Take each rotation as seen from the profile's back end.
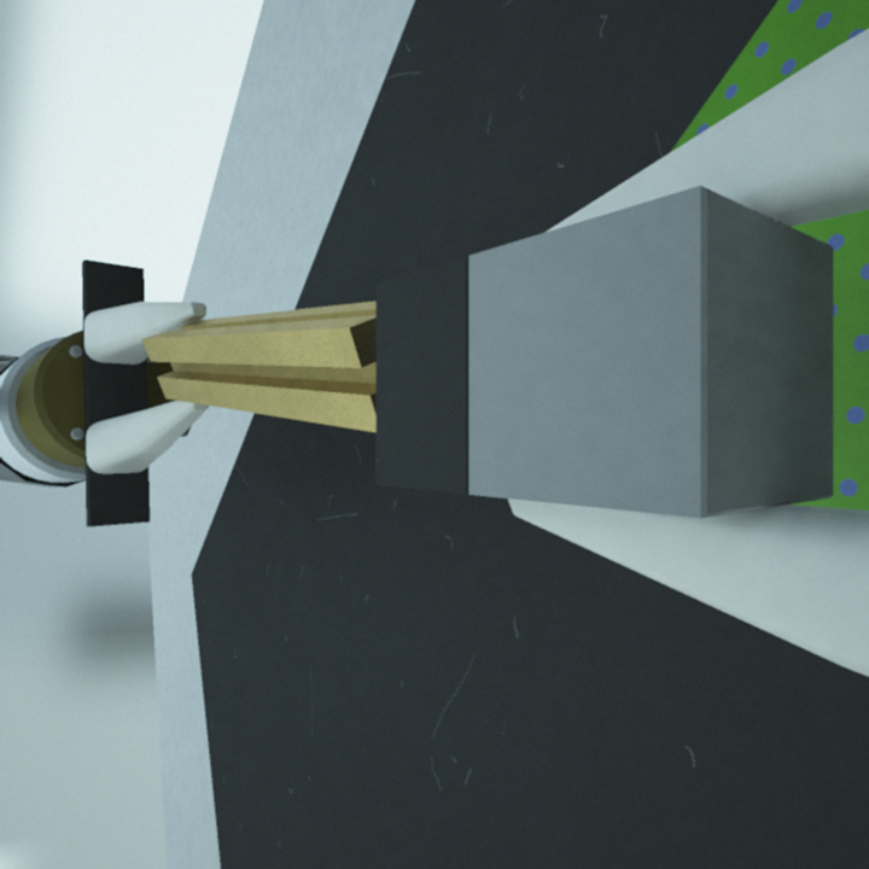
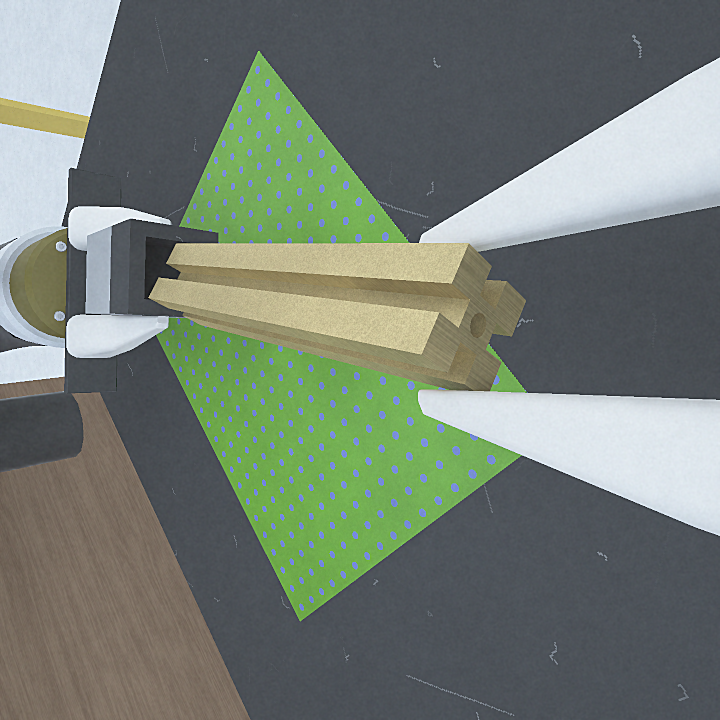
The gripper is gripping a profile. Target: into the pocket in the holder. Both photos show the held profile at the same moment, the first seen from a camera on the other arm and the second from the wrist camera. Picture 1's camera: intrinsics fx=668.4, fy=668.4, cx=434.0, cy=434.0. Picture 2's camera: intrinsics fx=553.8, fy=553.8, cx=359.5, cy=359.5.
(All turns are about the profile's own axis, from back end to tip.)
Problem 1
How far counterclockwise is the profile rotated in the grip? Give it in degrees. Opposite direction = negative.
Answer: -23
